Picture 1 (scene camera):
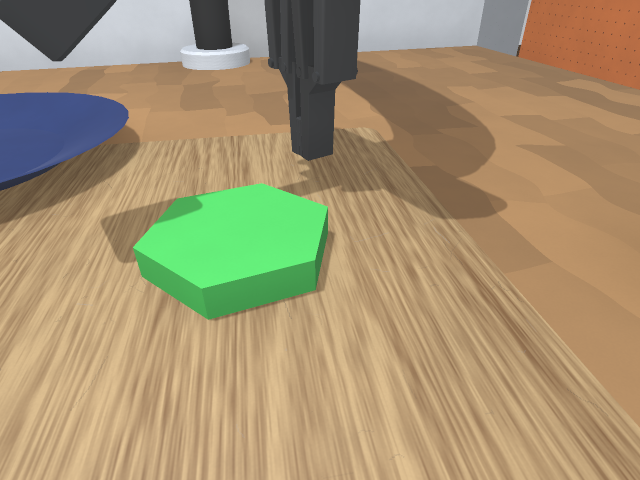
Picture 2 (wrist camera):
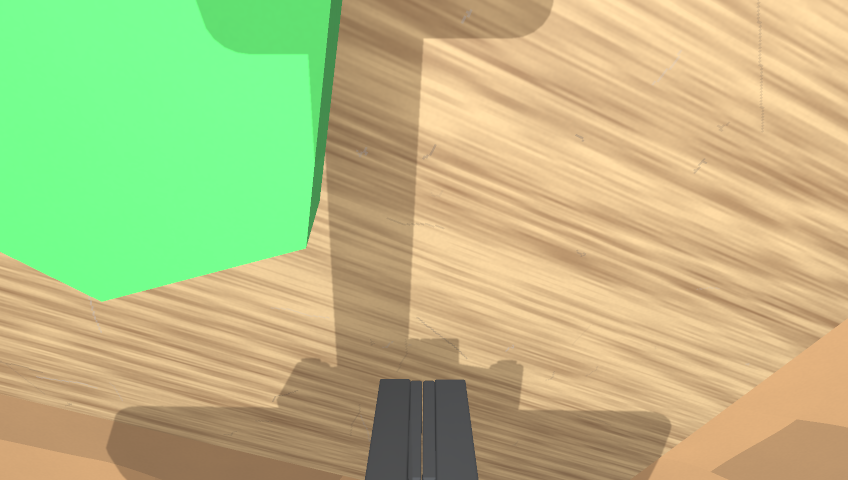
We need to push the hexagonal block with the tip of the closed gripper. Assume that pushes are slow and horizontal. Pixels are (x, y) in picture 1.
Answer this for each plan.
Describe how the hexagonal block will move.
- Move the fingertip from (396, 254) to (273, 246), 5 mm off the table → It slides along with almost no turn.
